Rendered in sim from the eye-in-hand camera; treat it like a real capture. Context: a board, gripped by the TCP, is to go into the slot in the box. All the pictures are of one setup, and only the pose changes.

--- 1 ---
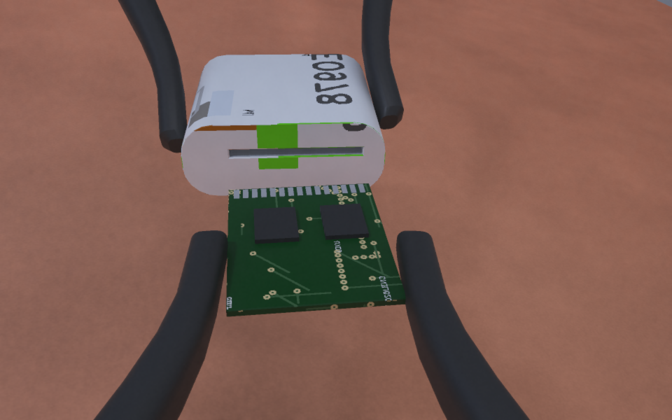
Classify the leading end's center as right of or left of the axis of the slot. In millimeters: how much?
right, 0.3 mm
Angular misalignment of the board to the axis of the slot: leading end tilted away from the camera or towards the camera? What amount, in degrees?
0°
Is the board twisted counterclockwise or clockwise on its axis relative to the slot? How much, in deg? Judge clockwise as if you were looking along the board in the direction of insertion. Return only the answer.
0°
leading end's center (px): (299, 189)
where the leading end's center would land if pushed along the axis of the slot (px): (298, 162)
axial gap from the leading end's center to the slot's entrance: 12.4 mm

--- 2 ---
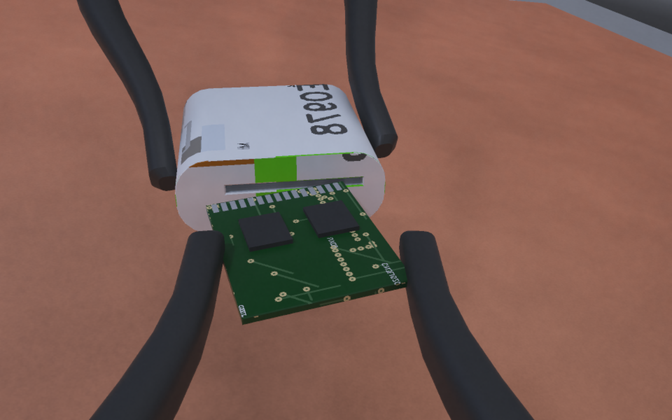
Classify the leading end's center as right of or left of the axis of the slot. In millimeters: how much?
left, 4.7 mm
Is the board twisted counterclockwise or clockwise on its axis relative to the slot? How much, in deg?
counterclockwise, 2°
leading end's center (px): (276, 195)
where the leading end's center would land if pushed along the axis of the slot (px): (274, 186)
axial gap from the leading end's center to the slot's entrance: 4.4 mm
